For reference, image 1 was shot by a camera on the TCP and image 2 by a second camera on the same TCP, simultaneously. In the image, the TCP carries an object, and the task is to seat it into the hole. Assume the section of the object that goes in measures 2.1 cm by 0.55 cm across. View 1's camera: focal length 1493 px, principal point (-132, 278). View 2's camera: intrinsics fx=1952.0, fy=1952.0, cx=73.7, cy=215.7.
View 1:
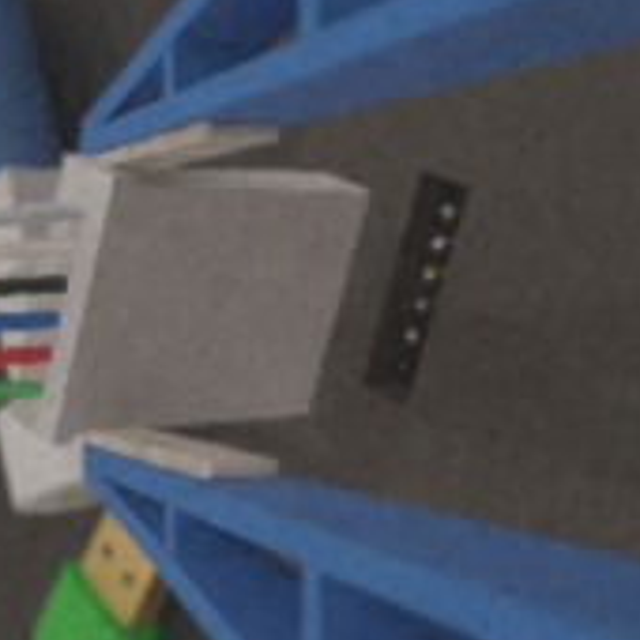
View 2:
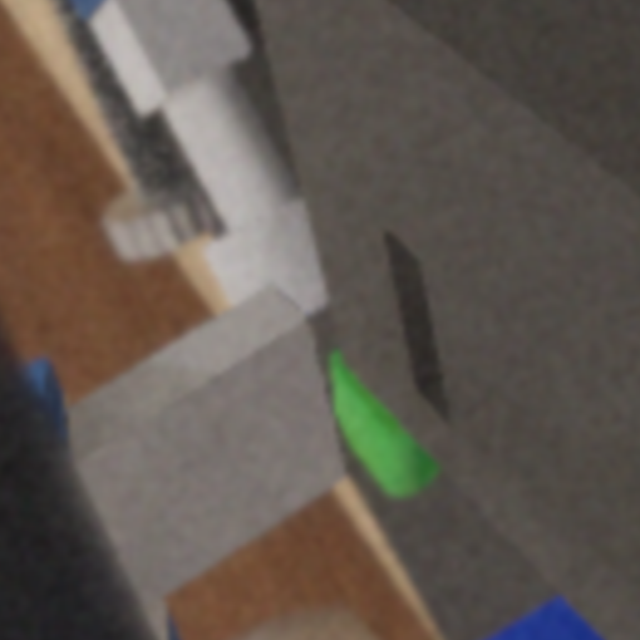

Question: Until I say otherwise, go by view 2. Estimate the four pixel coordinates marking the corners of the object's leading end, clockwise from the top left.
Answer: (272, 281), (310, 316), (349, 475), (314, 440)
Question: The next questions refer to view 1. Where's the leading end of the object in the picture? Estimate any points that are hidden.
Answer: (317, 294)
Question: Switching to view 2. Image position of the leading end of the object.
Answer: (312, 381)
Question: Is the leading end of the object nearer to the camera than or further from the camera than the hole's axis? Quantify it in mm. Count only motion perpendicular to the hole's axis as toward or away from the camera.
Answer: Further, 2 mm
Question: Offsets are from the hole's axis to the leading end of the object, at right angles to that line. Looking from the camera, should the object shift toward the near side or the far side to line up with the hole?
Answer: Near side
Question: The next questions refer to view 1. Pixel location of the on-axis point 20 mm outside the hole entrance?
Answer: (249, 289)
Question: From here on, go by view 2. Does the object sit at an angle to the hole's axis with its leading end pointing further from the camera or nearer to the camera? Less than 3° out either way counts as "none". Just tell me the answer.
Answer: none
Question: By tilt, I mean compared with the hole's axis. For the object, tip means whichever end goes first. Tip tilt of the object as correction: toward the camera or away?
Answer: As correction, the tip should be tilted 2.1° toward the camera.
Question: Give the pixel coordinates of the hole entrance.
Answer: (418, 329)
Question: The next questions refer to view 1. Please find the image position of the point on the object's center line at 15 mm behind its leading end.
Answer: (194, 297)
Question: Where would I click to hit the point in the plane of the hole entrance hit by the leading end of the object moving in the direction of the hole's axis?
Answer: (396, 294)
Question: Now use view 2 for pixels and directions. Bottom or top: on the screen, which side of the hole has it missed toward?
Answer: top
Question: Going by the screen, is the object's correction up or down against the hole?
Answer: The correction is down on the screen.
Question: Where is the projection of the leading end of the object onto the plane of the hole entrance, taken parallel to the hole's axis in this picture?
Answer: (408, 326)
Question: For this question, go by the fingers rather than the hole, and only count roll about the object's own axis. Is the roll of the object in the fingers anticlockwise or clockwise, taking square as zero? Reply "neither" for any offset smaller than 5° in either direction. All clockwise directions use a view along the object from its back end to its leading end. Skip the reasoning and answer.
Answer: Clockwise
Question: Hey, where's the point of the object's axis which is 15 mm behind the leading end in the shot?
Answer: (169, 472)
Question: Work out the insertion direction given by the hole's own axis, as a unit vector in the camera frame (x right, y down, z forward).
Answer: [0.86, -0.47, 0.18]
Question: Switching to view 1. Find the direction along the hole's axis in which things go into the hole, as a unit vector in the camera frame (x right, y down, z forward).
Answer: [0.88, 0.01, 0.48]
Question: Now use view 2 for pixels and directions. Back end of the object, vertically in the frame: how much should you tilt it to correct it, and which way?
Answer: 2.6°, up
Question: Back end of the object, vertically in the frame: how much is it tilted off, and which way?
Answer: 2.6°, down
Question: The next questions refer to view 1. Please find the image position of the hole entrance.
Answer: (413, 289)
